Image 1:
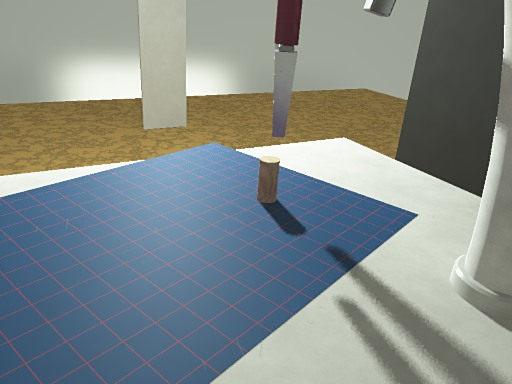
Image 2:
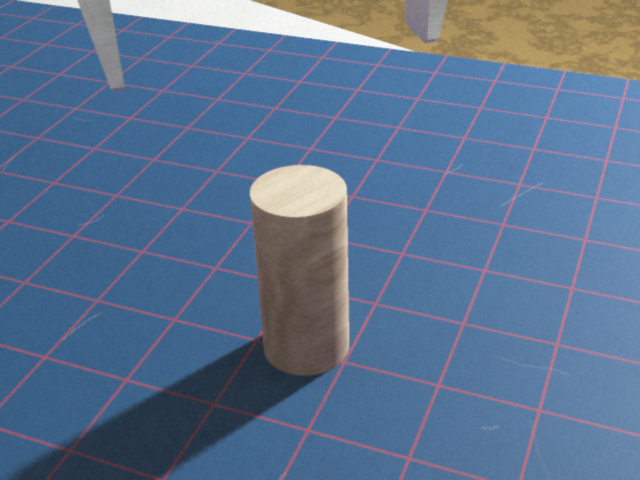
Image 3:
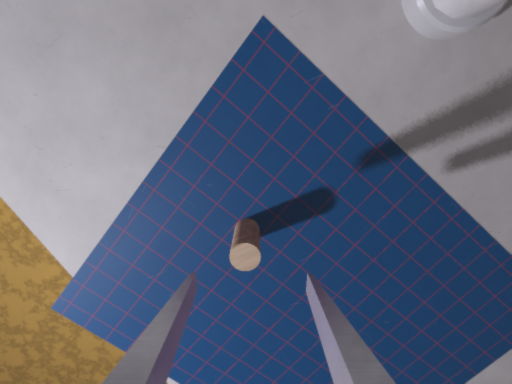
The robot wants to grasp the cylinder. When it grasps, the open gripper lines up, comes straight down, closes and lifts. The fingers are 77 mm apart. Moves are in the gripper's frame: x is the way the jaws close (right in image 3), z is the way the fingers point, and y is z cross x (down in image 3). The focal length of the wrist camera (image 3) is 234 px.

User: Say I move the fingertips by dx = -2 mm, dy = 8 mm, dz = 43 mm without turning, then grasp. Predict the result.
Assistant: The fingers miss it, and close on air.

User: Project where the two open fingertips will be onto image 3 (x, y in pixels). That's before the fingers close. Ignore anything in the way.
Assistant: (205, 258) and (292, 259)

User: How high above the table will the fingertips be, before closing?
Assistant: 63 mm

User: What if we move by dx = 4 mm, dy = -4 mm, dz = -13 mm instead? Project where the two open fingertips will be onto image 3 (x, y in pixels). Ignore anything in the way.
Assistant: (197, 287) and (317, 288)

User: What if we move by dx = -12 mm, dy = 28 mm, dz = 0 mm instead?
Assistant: (181, 314) and (286, 315)

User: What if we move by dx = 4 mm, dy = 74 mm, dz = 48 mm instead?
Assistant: (215, 317) and (294, 318)

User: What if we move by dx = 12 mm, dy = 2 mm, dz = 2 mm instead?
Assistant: (214, 281) and (322, 282)
